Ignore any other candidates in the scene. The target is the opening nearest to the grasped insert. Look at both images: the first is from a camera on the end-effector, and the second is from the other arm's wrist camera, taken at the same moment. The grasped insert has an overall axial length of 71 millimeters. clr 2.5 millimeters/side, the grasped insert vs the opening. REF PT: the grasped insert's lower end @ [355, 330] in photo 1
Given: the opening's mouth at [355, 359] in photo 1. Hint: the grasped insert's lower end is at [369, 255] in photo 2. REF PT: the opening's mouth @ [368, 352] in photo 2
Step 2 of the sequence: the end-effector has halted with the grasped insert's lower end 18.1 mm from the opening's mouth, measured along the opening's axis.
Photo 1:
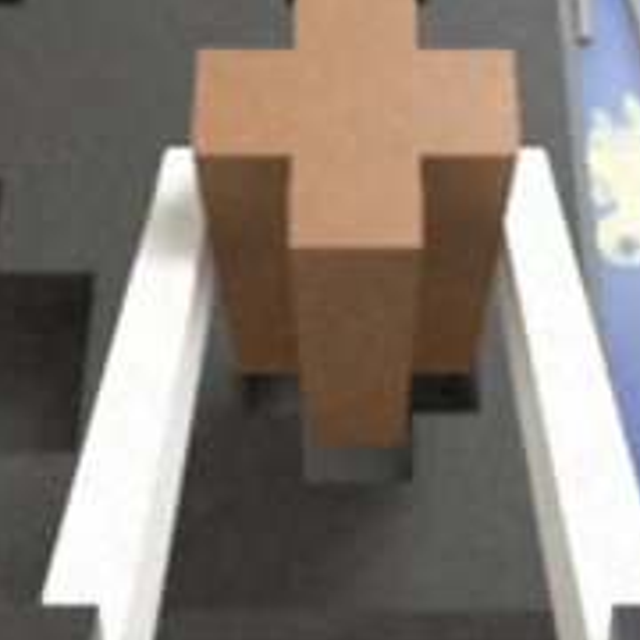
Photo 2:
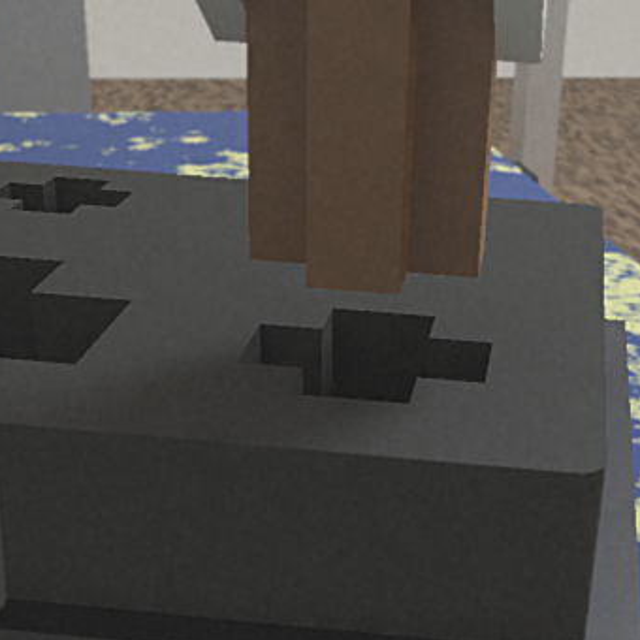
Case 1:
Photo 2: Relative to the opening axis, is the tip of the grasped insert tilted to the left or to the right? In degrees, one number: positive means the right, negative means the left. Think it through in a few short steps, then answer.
Tip at [369, 255]
30 mm back along its center line: [374, 70]
If it were straight, that would be at [374, 70]
The difference has a component of 0.5 px to the right
At about 6.31 px/mm, that's 0.5 / 6.31 = 0.1 mm
Its upper end leans asin(0.1 / 30) = 0° that way
Answer: 0

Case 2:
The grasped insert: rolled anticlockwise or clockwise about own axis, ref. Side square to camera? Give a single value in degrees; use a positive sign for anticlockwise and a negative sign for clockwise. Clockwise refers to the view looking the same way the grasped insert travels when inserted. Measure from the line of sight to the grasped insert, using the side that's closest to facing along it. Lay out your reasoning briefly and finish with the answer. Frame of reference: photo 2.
Across its tip, its midline runs from [258, 246] to [481, 264]
Square to the camera, that would run from [256, 250] to [481, 259]
So it's rolled about 8° clockwise
Answer: -8

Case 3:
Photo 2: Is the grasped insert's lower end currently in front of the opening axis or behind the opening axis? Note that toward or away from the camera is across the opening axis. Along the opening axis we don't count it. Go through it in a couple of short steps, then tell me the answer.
Photo 2: tip at [369, 255], opening at [368, 352]
Photo 1: tip at [355, 330], opening at [355, 359]
Let g be the gap along the axis, d the offset away from photo 2's camera, and s the offset to the right in photo 2
s ≈ -0.2 mm
In photo 2 it looks 16.2 mm out along the axis: 0.93 g + 0.36 d = 16.2
In photo 1 it looks 4.7 mm out along the axis: 0.35 g + 0.93 d + 0.12 s = 4.7
Solving: g = 18.1 mm, d = -1.7 mm
Answer: In front
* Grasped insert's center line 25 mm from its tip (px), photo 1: [355, 265]
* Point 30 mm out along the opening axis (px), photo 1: [355, 290]
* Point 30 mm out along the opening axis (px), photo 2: [372, 181]
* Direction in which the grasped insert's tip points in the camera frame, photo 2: [-0.05, 0.87, 0.49]
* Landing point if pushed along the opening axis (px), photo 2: [366, 355]
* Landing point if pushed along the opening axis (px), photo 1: [355, 369]
